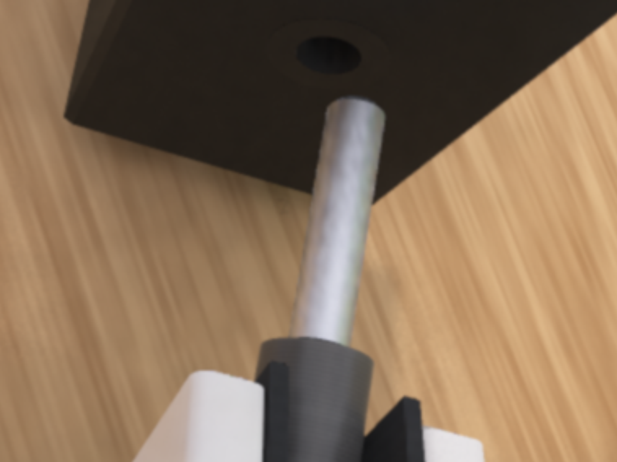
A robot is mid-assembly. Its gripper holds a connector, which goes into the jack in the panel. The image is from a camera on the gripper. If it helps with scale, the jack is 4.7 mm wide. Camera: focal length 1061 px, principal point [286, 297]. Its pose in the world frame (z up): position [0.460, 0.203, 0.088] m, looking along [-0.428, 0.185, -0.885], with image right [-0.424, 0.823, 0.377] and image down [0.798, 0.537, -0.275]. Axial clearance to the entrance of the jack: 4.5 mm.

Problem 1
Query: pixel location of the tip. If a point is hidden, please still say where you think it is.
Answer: [357, 106]
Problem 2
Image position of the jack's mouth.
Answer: [328, 55]
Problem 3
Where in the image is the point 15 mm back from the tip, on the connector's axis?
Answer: [324, 311]
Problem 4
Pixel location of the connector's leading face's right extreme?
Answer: [377, 109]
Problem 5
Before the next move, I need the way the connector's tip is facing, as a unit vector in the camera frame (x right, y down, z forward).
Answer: [0.16, -0.94, 0.31]
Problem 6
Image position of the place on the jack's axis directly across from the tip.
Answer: [321, 110]
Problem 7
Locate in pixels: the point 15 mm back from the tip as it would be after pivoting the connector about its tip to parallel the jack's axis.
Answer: [333, 310]
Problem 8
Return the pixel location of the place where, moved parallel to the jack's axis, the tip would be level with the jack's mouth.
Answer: [363, 50]
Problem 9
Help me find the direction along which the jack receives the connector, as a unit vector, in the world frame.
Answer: [-0.94, -0.34, 0.00]
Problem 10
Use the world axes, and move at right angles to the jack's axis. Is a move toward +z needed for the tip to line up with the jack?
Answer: No
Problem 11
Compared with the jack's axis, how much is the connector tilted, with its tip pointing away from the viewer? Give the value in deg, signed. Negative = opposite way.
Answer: -2
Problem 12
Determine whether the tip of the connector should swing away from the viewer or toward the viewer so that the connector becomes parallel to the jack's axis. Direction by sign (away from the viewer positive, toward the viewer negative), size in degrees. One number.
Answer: 2
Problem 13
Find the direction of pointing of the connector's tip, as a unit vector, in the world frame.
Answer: [-0.95, -0.31, 0.04]
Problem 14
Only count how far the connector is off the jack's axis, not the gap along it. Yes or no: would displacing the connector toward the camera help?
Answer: No
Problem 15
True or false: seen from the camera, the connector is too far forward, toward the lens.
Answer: True
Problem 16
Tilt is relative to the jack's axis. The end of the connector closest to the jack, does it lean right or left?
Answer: It leans right.
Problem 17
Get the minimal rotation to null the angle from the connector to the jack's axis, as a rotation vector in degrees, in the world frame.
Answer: [1, -2, 2]
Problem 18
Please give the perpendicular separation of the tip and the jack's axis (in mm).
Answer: 2.7
